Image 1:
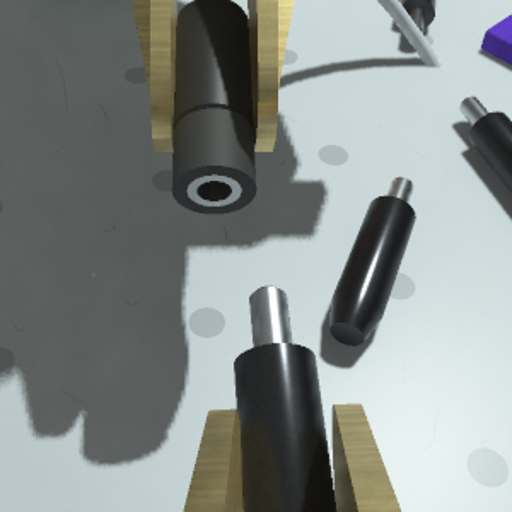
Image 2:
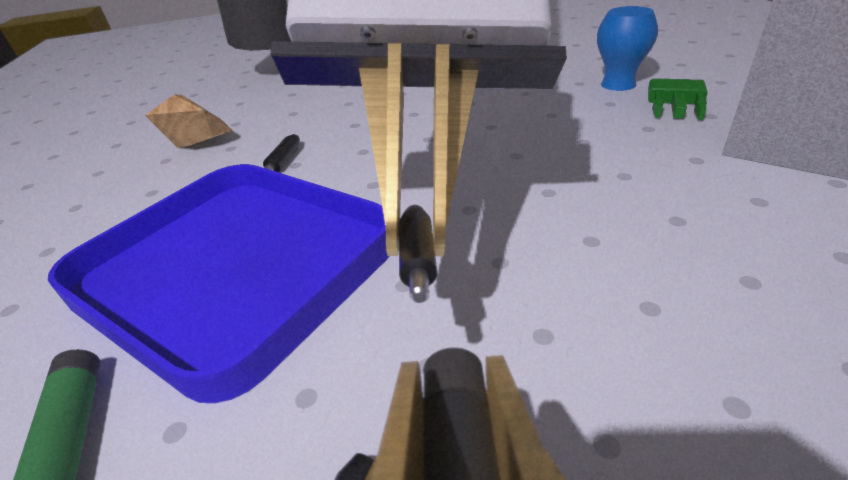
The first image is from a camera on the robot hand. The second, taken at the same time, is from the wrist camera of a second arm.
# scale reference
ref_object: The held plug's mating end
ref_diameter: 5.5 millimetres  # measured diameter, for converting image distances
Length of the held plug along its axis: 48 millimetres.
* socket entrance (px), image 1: [214, 191]
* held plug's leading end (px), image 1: [267, 292]
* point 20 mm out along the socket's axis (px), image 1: [215, 298]
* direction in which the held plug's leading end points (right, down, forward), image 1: [-0.07, -0.79, 0.61]
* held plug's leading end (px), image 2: [419, 297]
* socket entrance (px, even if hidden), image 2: [452, 370]
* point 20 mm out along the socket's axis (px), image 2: [448, 317]
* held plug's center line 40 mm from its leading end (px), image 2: [415, 224]
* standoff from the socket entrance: 22.1 mm
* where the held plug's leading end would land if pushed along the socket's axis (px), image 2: [419, 354]
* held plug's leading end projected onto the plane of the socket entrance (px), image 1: [261, 170]
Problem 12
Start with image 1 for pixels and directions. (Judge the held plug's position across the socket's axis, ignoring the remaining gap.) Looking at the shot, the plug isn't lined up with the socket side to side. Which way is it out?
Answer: Right
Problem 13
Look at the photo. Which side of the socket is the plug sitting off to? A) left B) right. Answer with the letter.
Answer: B
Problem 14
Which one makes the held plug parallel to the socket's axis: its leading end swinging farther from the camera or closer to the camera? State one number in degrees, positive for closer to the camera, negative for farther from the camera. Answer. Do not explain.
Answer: 3
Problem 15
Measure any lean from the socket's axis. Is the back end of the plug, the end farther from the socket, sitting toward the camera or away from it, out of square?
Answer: Toward the camera
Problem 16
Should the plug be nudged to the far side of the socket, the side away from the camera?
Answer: Yes
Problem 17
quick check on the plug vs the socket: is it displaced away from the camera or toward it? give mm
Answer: toward the camera, 5.4 mm
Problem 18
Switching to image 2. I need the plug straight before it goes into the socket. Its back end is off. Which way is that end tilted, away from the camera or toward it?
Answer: Toward the camera.
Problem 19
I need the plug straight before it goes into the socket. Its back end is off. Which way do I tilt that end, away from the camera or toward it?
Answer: Away from the camera.
